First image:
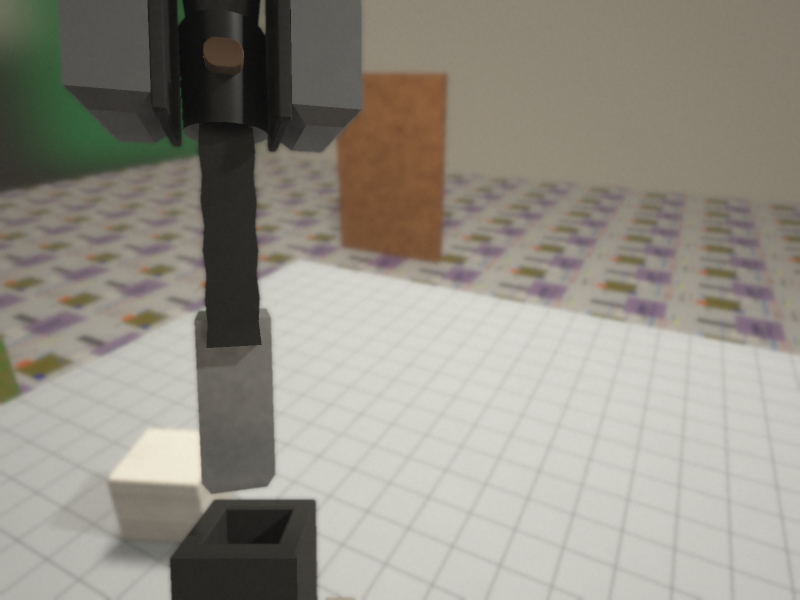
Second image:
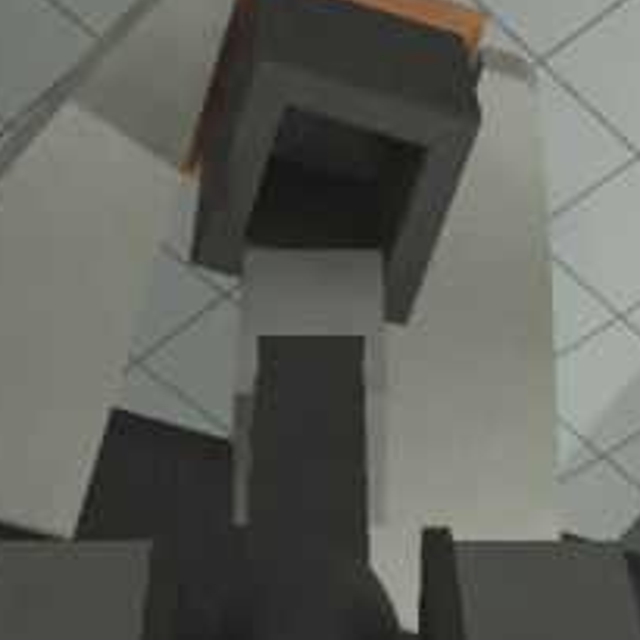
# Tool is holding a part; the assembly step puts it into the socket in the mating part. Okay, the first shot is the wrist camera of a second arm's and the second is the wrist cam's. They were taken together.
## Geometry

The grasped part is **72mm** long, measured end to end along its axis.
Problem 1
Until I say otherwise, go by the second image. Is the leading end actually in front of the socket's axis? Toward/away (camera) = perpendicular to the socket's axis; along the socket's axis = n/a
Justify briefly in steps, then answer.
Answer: The second image: leading end at (313, 298), socket at (333, 194)
The first image: leading end at (239, 479), socket at (250, 523)
Let g be the gap along the axis, d the offset away from the second image's camera, and s the offset to the right in the second image
s ≈ -1.5 mm
In the second image it looks 7.0 mm out along the axis: 0.35 g + 0.94 d + 0.01 s = 7.0
In the first image it looks 5.8 mm out along the axis: 0.89 g - 0.45 d + 0.02 s = 5.8
Solving: g = 8.7 mm, d = 4.2 mm
Final answer: no
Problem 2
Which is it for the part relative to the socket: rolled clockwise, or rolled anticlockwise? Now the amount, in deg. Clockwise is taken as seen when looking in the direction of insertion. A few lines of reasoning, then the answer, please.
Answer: Across its leading end, its midline runs from (262, 298) to (364, 299)
Matched to the socket, that would run from (264, 284) to (361, 312)
So it's rolled about 17° anticlockwise
Final answer: anticlockwise, 17°
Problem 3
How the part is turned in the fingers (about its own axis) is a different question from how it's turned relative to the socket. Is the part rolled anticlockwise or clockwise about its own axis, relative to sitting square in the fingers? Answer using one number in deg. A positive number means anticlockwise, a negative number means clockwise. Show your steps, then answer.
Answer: Across its leading end, its midline runs from (262, 298) to (364, 299)
Square in the fingers, that would run from (262, 298) to (364, 299)
So it's rolled about 0°
Final answer: 0
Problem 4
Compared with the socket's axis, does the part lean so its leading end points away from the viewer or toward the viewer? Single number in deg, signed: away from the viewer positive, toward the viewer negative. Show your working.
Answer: If it were straight, the part would be seen about 23° from end-on
It's seen about 25° from end-on
Its tail end leans 25 - 23 = 2° away from the viewer, so its leading end points toward the viewer
Final answer: -2
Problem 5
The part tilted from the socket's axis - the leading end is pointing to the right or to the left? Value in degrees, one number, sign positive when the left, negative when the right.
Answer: -1
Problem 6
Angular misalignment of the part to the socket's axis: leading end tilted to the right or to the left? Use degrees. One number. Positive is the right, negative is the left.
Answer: 1
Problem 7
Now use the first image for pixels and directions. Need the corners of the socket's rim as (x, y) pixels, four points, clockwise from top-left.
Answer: (226, 507), (293, 507), (278, 542), (202, 542)
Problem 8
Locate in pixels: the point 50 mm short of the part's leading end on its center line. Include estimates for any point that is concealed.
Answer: (225, 95)
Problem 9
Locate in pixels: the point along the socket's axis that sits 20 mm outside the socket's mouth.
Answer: (247, 388)
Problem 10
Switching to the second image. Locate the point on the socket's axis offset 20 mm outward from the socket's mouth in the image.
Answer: (336, 308)
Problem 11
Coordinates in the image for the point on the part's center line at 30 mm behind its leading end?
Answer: (308, 524)
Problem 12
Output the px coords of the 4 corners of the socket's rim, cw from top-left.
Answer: (284, 106), (425, 149), (379, 279), (242, 239)
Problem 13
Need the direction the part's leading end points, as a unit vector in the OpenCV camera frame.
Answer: [0.01, -0.53, 0.85]
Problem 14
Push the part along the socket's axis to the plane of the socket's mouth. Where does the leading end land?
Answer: (313, 251)
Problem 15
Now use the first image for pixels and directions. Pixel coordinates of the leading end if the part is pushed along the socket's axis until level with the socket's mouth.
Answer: (240, 540)
